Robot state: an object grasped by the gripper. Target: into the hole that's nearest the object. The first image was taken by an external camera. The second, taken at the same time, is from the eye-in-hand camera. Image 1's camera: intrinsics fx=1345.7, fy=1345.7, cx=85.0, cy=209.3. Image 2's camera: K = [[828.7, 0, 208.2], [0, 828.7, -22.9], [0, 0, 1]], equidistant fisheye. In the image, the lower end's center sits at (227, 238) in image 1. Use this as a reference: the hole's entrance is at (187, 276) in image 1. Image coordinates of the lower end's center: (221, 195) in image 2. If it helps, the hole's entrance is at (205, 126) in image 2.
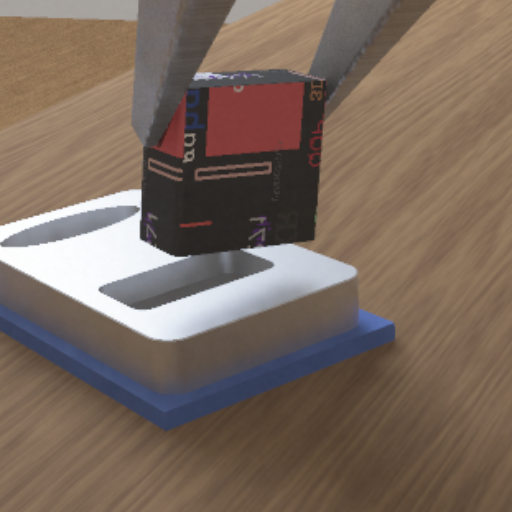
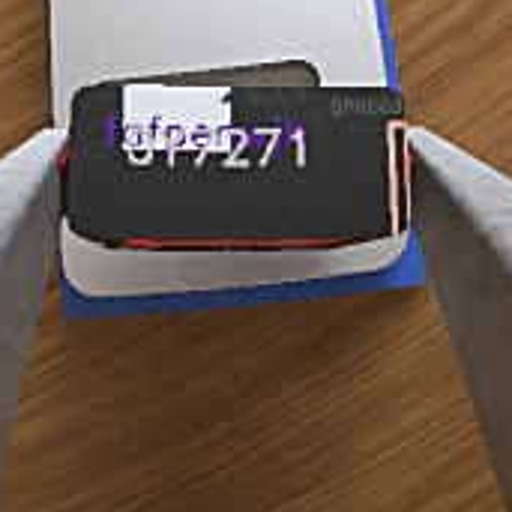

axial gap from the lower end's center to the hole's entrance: 17 mm
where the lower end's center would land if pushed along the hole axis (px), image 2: (227, 201)
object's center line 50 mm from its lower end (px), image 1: (236, 82)
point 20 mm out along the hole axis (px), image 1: (183, 219)
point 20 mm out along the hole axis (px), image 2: (196, 111)
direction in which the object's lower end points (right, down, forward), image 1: [-0.03, 0.97, 0.25]
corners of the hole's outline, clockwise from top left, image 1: (92, 288), (227, 244), (280, 265), (141, 312)
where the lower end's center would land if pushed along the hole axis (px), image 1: (230, 289)
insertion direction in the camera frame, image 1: [0.08, 0.94, 0.32]

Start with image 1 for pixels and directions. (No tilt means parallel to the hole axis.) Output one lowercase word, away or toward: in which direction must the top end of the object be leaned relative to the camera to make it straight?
toward
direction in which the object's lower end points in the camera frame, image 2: [-0.04, 0.35, 0.93]
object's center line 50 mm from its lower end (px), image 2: (240, 163)

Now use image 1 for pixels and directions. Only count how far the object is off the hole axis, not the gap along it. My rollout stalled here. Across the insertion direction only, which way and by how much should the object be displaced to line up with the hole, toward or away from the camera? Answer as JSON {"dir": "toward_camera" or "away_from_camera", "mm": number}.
{"dir": "away_from_camera", "mm": 13}

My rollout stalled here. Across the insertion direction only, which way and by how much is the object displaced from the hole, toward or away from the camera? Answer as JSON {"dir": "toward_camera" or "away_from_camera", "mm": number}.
{"dir": "toward_camera", "mm": 13}

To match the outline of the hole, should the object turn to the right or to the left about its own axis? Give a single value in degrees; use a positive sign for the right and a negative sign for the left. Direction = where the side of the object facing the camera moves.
5
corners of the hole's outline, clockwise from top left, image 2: (86, 82), (317, 56), (331, 170), (93, 194)

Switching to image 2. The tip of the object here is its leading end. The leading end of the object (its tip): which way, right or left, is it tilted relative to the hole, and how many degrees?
Left, 8°

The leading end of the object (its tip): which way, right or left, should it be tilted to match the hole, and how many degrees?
Right, 8°
